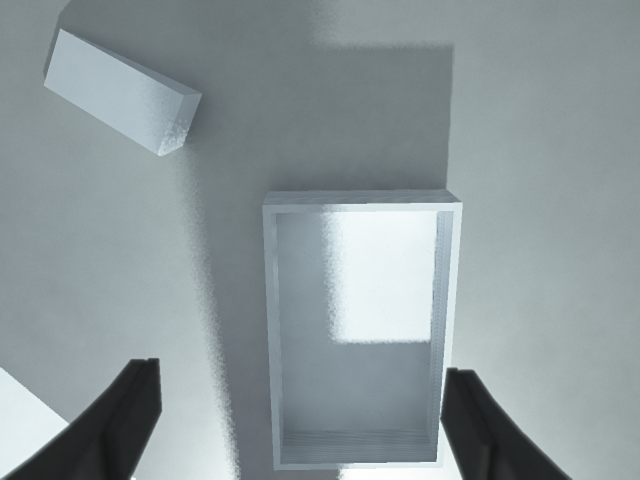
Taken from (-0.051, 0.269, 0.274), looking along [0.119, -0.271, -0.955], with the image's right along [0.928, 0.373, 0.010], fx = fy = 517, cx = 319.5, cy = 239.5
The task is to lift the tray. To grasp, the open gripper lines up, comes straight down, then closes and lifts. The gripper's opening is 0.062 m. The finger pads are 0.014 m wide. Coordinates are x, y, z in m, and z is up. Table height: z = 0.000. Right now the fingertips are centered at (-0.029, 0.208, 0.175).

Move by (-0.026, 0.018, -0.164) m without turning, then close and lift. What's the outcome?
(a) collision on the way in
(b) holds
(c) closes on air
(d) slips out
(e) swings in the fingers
c

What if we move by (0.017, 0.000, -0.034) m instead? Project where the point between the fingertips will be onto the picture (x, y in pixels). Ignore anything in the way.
(359, 339)

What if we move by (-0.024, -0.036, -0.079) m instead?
(214, 326)

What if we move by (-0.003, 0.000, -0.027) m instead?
(295, 329)

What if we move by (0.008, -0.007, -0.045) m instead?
(322, 331)

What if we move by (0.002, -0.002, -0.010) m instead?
(306, 373)

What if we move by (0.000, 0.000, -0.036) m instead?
(305, 317)

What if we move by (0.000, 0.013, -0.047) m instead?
(321, 264)
